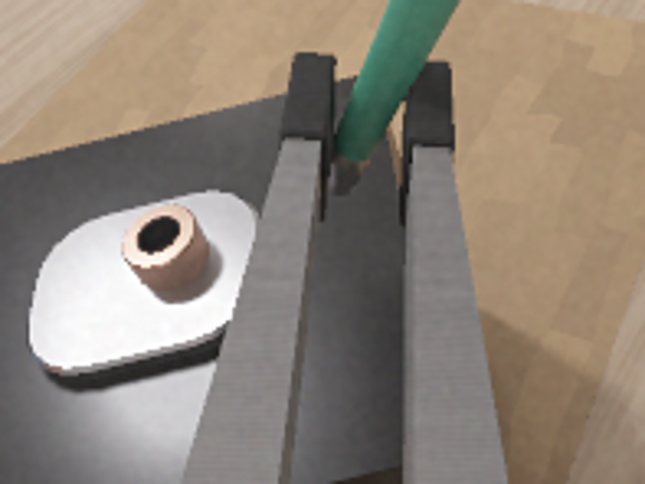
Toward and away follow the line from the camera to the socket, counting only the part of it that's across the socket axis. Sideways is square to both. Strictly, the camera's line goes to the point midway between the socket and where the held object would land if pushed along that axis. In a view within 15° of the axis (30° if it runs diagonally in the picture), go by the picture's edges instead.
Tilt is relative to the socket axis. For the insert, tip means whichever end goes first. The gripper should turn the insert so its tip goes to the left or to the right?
So the tip goes to the right.
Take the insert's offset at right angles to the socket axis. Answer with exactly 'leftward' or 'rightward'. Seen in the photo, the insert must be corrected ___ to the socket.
leftward
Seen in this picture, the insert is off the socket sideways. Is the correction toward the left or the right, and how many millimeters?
Toward the left, 28.8 mm
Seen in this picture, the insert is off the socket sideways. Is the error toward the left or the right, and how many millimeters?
Toward the right, 28.8 mm
